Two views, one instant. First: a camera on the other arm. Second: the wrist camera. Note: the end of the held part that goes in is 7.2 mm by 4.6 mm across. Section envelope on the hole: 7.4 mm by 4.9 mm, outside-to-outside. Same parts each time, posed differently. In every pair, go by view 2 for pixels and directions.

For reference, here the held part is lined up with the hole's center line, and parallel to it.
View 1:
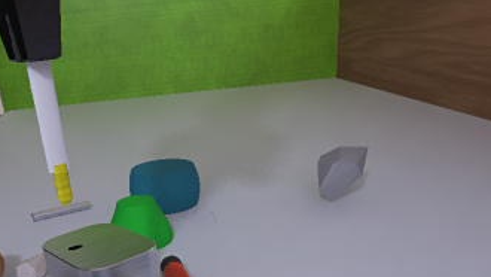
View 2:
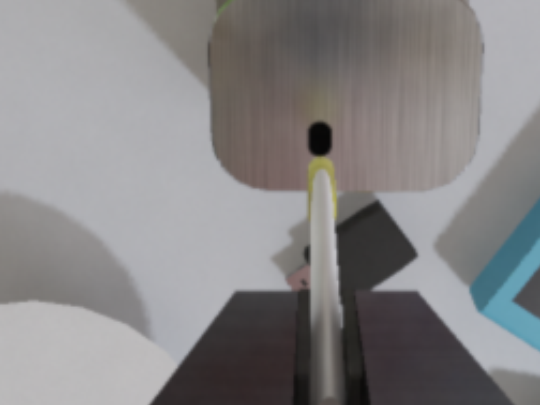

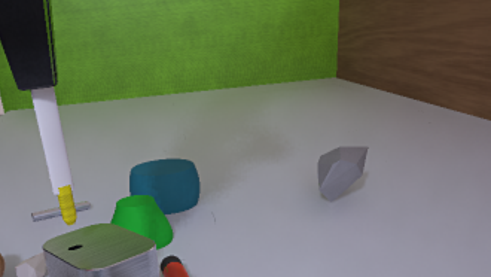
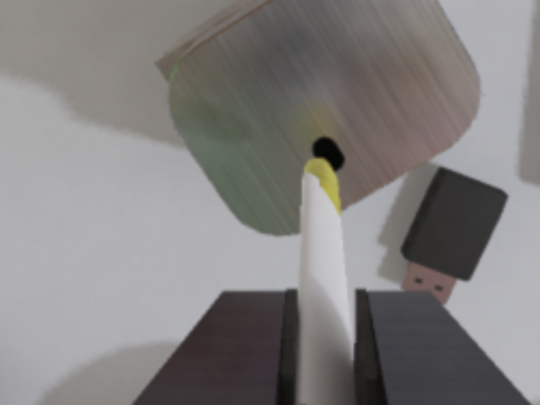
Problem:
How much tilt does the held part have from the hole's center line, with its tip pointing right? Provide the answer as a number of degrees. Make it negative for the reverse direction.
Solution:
2
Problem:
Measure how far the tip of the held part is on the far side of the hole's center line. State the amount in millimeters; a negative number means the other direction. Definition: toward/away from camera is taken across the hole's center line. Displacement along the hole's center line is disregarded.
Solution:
-0.3
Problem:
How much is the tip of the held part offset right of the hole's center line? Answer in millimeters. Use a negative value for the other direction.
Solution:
-1.8
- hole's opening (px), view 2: (328, 154)

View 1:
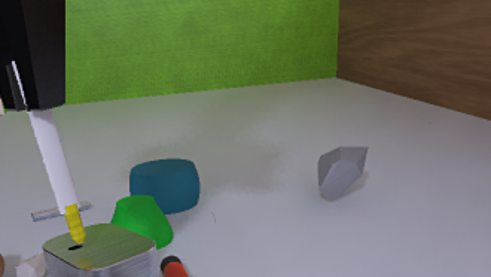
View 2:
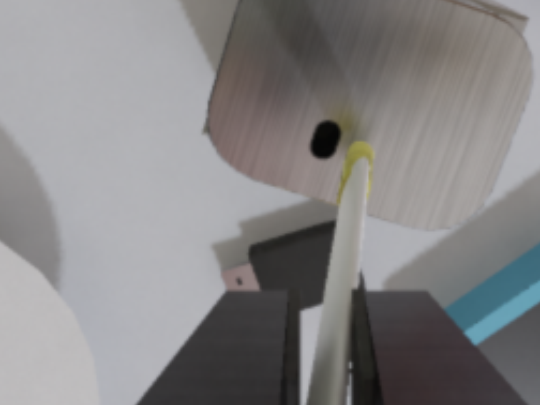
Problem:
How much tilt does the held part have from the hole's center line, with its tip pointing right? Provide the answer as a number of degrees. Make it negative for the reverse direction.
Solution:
6
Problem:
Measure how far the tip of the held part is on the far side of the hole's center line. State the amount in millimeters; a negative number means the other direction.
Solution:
2.2
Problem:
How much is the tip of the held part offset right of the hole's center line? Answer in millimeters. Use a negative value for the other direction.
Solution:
5.7
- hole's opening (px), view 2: (325, 140)

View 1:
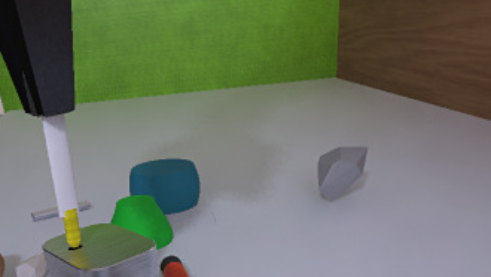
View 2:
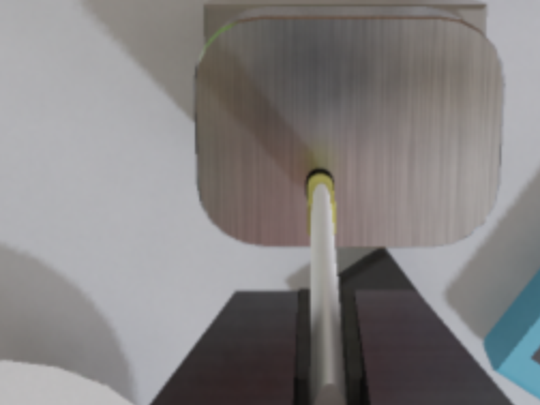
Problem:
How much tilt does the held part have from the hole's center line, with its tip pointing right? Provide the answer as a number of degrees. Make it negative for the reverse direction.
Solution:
0
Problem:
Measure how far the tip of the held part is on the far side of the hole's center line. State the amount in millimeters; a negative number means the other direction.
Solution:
-0.1
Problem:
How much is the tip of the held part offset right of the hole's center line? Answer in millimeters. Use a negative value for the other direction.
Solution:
0.1
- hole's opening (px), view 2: (319, 188)

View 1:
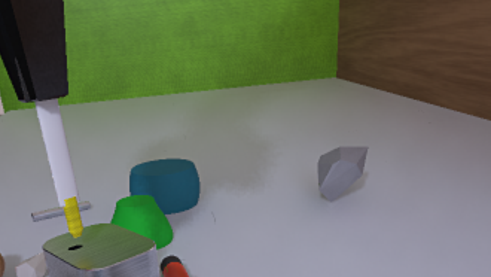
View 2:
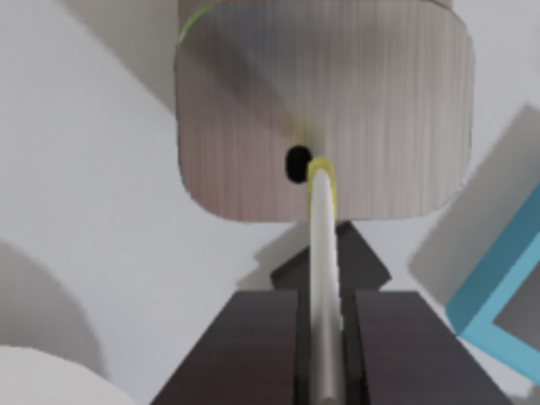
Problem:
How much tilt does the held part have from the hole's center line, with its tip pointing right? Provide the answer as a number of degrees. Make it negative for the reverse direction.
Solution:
4
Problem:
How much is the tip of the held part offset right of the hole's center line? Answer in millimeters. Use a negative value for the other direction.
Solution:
3.6
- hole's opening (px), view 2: (298, 164)
